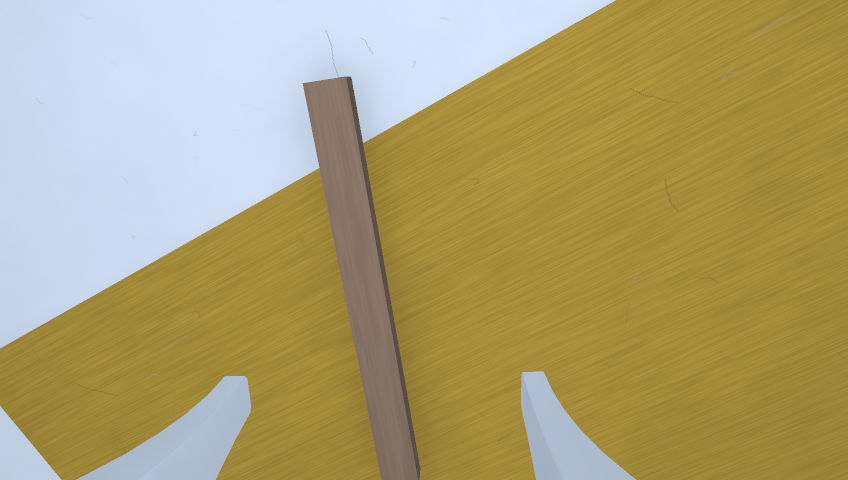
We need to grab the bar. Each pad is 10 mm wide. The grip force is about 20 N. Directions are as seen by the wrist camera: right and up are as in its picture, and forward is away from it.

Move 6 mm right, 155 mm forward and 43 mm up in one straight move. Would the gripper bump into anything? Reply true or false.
true
